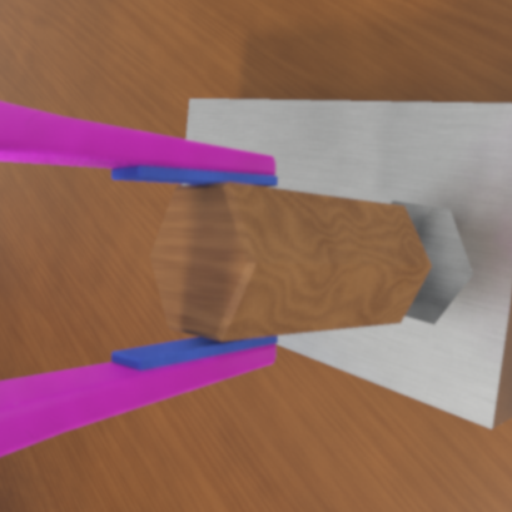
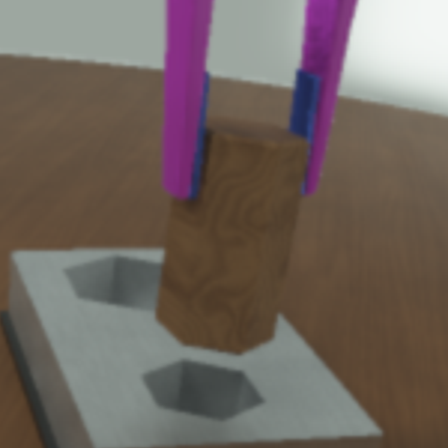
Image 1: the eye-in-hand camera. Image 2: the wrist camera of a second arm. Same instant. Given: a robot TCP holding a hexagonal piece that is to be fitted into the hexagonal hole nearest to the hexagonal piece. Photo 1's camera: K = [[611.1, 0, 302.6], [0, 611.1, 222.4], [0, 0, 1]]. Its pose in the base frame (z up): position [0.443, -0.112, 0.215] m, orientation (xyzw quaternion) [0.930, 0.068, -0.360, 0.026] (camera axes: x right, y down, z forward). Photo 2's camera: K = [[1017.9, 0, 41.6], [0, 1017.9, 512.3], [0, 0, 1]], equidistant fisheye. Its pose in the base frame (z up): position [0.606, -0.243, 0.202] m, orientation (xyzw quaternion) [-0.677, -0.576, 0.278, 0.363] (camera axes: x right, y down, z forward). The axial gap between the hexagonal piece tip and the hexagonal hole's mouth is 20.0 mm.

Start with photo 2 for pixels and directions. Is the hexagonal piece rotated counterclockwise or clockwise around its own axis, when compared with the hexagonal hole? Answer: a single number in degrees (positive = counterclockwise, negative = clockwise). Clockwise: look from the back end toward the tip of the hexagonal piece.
8
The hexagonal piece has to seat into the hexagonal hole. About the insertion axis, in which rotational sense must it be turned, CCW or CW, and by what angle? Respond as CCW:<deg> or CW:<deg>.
CW:8
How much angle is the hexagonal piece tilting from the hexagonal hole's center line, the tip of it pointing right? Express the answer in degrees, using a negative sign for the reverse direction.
-2
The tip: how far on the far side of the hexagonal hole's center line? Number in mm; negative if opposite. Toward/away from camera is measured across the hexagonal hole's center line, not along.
-1
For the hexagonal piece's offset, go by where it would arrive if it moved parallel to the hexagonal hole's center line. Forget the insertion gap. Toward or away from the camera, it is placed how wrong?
Too much toward the camera
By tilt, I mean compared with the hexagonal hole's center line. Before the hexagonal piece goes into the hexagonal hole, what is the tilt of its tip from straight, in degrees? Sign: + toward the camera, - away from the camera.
+3°
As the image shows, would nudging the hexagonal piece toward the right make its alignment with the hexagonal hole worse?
Yes
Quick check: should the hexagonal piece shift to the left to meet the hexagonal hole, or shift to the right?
It should shift to the left.
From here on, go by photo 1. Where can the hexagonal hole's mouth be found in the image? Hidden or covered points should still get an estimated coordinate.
[413, 261]
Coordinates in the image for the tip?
[378, 262]
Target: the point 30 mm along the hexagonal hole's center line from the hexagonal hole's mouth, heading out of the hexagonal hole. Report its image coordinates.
[352, 266]
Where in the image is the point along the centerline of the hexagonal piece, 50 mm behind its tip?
[241, 260]
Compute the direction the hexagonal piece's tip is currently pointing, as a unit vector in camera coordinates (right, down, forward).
[0.70, 0.06, 0.72]
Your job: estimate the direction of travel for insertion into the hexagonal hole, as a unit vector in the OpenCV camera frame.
[0.67, 0.00, 0.74]
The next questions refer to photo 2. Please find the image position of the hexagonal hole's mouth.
[202, 388]
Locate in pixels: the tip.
[213, 332]
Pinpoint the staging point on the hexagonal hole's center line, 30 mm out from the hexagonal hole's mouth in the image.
[214, 300]
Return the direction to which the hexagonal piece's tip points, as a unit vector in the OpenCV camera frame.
[-0.09, 0.84, 0.54]
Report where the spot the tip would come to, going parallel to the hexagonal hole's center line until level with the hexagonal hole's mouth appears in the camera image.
[205, 390]
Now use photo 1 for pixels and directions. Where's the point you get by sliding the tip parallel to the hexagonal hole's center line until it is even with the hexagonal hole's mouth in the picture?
[416, 259]
